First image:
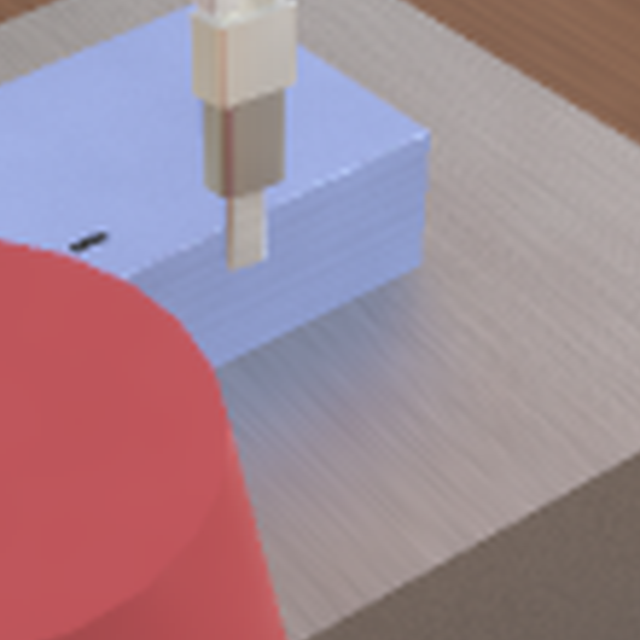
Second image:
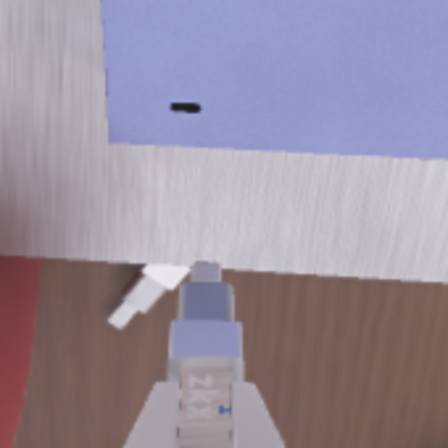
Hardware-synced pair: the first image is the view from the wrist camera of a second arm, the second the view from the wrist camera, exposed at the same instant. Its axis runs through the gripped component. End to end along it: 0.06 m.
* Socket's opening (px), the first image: [88, 242]
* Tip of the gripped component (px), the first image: [244, 263]
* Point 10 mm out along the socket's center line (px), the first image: [86, 180]
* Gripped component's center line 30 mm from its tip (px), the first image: [243, 31]
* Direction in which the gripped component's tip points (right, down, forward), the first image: [0.08, 0.88, 0.46]
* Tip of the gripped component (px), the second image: [206, 265]
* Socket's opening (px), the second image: [185, 107]
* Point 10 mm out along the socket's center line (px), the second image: [178, 135]
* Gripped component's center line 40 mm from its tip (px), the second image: [205, 404]
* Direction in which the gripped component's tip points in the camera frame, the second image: [0.03, -0.36, 0.93]
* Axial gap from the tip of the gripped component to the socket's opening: 11 mm
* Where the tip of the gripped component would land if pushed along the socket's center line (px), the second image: [212, 230]
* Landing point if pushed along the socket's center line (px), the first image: [243, 332]
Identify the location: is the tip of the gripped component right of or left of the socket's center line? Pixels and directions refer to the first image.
Right
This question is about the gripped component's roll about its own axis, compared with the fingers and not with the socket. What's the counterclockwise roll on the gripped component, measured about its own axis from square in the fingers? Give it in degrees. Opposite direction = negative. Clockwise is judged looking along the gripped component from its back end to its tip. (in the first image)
0
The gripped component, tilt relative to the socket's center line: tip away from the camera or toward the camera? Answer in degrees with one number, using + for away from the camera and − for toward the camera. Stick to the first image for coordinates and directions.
-9
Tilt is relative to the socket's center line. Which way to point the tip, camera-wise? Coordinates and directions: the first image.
Away from the camera.
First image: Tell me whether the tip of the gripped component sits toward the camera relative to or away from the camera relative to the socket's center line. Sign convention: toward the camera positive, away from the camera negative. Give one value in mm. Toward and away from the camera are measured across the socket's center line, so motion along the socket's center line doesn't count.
18
